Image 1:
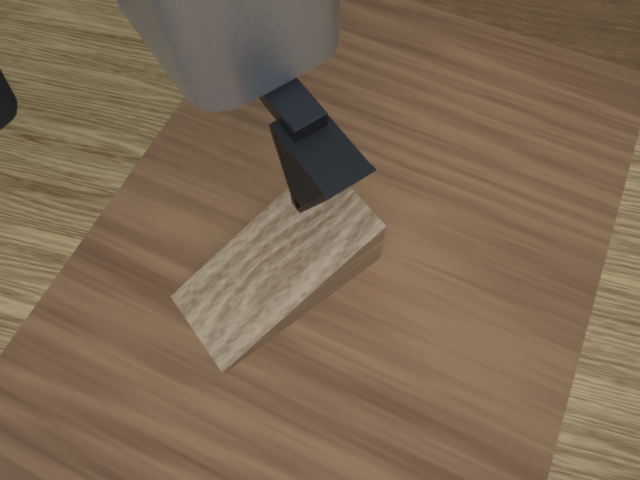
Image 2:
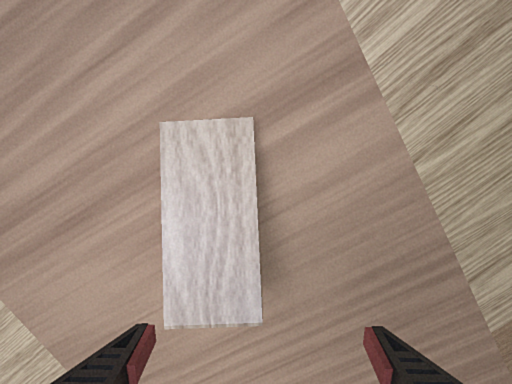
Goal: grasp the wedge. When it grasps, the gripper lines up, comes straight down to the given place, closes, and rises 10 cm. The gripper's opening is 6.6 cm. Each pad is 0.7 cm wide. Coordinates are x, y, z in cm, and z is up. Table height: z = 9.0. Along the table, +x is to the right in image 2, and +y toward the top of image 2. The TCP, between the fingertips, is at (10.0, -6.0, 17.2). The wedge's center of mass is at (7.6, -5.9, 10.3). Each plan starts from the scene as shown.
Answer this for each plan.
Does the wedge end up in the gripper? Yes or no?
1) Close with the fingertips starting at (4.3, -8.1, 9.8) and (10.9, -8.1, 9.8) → Yes
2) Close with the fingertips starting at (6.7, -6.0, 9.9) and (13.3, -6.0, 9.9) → No
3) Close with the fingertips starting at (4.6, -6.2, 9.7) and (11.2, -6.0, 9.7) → Yes
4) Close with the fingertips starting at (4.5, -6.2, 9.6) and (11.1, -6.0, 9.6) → Yes
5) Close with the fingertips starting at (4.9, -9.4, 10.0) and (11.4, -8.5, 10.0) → Yes
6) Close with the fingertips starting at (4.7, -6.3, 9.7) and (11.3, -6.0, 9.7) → Yes
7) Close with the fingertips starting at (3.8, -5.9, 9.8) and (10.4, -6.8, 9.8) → Yes
